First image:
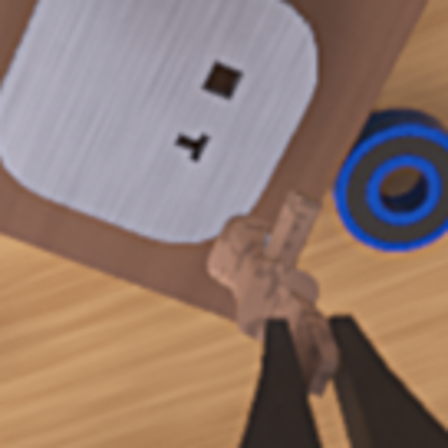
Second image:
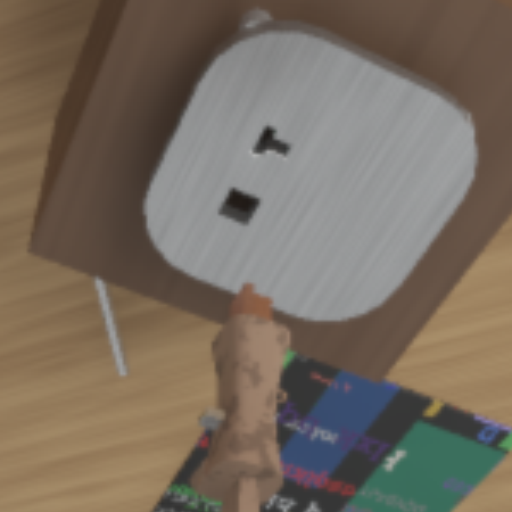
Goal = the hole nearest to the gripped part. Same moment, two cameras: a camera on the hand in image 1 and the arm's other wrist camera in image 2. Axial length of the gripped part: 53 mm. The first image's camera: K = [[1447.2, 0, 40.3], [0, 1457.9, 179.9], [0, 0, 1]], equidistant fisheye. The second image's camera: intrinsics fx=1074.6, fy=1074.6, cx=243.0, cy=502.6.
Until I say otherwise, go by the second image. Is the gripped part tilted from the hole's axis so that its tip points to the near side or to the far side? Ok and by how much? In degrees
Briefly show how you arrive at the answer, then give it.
Tip at (254, 297)
30 mm back along its center line: (240, 488)
If it were straight, that would be at (257, 458)
The difference has a component of 32.8 px to the far side
At about 5.79 px/mm, that's 32.8 / 5.79 = 5.7 mm
Its tail end leans asin(5.7 / 30) = 11° that way, so its tip points to the near side
=> 11° to the near side
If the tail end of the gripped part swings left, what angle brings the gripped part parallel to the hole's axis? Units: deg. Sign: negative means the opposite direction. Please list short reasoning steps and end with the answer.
Tip at (254, 297)
30 mm back along its center line: (240, 488)
If it were straight, that would be at (257, 458)
The difference has a component of 19.6 px left
At about 8.49 px/mm, that's 19.6 / 8.49 = 2.3 mm
Its tail end leans asin(2.3 / 30) = 4° that way, so its tip points right
=> -4
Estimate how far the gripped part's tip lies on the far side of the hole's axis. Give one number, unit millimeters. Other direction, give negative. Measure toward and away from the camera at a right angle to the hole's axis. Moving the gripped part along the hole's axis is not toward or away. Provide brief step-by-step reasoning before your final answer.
The second image: tip at (254, 297), hole at (273, 145)
The first image: tip at (236, 236), hole at (190, 144)
Let g be the gap along the axis, d the offset away from the second image's camera, and s the offset to the right in the second image
s ≈ -3.6 mm
In the second image it looks 19.1 mm out along the axis: 0.5 g + 0.86 d + 0.02 s = 19.1
In the first image it looks 13.8 mm out along the axis: 0.41 g - 0.9 d - 0.11 s = 13.8
Solving: g = 35.9 mm, d = 1.4 mm
=> 1.4
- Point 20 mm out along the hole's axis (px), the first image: (201, 199)
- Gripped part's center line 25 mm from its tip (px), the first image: (270, 293)
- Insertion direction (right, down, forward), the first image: [0.01, -0.43, 0.90]
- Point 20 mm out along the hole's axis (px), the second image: (277, 220)
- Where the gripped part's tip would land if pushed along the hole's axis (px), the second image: (250, 155)
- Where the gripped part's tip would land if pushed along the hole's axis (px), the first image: (212, 134)
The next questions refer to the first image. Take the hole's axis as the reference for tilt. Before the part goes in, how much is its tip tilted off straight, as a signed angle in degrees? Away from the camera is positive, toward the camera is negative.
+10°
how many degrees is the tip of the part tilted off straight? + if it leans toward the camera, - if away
-10°
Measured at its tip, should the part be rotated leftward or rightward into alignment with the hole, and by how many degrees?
Rightward, 6°
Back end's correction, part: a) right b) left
b
